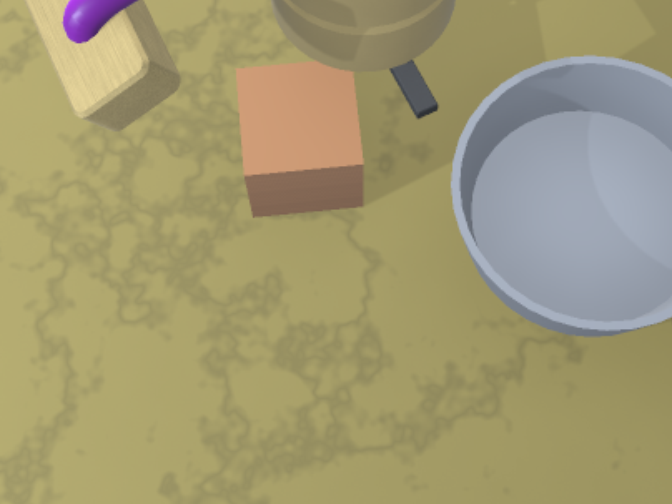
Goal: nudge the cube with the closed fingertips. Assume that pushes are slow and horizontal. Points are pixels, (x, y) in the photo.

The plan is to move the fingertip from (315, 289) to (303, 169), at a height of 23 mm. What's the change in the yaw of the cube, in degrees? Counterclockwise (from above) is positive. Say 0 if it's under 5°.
0
